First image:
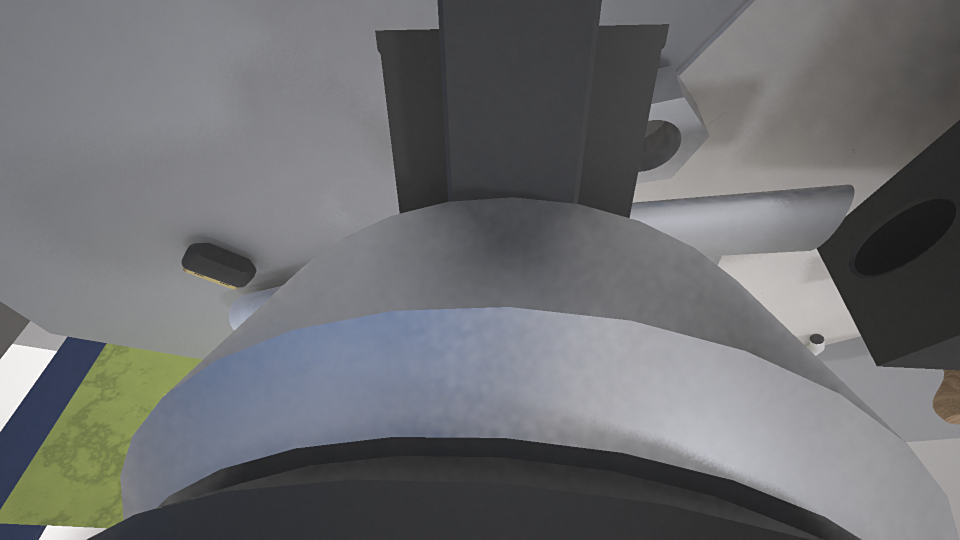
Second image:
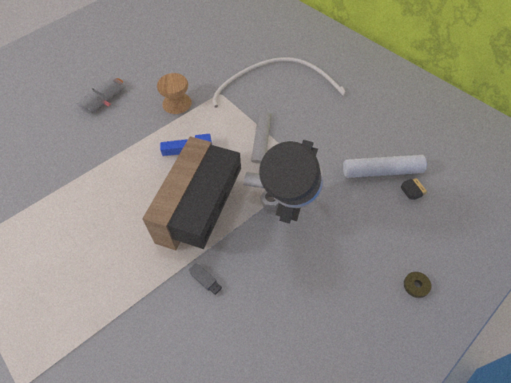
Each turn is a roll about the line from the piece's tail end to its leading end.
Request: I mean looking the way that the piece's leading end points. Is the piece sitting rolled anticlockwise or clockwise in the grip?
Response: Clockwise
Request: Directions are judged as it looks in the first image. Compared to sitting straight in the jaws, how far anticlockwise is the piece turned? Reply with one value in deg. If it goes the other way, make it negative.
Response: -26
